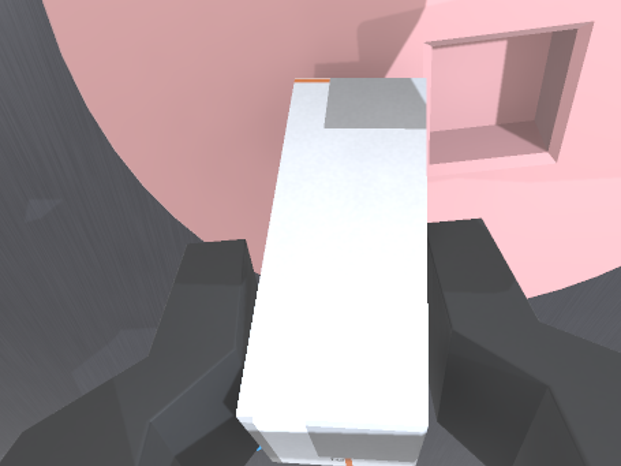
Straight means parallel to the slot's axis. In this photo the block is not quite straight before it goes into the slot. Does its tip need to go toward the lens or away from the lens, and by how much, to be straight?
Away from the lens, 7°
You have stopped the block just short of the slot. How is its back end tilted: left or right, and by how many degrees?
Left, 8°
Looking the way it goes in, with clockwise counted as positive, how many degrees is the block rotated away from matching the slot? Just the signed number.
+3
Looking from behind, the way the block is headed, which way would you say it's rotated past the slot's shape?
Clockwise.
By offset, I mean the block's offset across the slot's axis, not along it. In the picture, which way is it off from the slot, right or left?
left
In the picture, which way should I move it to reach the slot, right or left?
right
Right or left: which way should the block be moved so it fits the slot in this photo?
right
